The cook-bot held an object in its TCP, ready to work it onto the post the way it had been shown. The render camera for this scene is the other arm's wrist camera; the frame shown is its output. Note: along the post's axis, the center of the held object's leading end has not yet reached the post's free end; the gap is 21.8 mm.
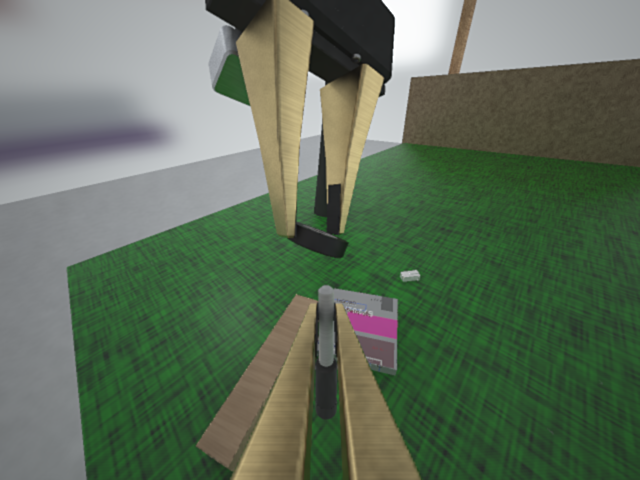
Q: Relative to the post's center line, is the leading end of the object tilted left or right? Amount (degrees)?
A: left, 21°
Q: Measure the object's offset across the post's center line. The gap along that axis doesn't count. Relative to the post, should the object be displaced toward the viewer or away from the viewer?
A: Toward the viewer
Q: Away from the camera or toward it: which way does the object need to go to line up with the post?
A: toward
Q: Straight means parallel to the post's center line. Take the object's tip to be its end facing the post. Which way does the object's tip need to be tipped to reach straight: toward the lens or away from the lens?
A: Away from the lens, by 10°.
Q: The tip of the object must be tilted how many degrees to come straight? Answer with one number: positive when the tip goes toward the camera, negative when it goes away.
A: -10°
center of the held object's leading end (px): (314, 246)
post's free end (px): (326, 287)
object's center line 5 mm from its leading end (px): (317, 238)
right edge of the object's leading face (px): (342, 257)
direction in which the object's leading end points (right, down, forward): [-0.36, 0.93, 0.11]
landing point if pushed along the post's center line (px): (314, 281)
